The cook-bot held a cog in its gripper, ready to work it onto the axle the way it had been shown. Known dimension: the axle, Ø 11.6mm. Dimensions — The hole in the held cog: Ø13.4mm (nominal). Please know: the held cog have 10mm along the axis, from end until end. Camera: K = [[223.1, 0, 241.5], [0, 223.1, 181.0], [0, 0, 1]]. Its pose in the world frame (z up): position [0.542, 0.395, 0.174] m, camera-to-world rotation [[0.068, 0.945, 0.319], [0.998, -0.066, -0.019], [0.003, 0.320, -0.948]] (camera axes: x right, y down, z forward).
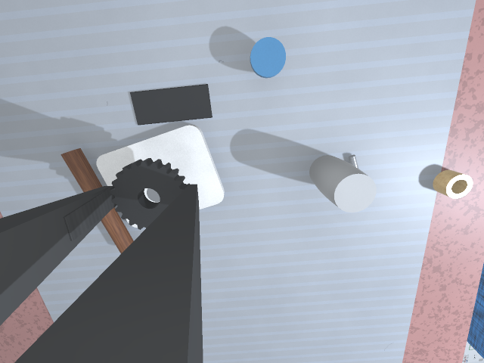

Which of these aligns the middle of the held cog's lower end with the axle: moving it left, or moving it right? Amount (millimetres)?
Right, 1 mm
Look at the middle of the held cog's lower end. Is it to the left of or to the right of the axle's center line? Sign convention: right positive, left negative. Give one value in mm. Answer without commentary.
-1
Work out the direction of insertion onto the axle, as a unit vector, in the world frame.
[0.00, 0.00, -1.00]
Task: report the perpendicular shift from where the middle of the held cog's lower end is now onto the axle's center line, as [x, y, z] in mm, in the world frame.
[0.6, 0.5, 0.0]
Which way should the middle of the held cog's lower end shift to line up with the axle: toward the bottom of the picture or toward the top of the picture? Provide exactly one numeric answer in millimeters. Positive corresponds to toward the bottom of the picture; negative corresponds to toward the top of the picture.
1
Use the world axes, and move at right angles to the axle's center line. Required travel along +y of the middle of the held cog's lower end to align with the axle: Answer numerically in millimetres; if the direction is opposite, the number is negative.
1
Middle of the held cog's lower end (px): (154, 192)
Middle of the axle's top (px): (155, 193)
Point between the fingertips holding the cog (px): (153, 193)
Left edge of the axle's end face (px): (146, 193)
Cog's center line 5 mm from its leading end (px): (151, 195)
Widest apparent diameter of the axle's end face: 19 px
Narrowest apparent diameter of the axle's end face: 16 px
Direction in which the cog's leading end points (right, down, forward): [0.00, -0.32, 0.95]
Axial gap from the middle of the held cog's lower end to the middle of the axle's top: 0 mm
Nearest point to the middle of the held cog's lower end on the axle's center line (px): (155, 193)
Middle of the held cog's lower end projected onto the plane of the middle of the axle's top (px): (154, 192)
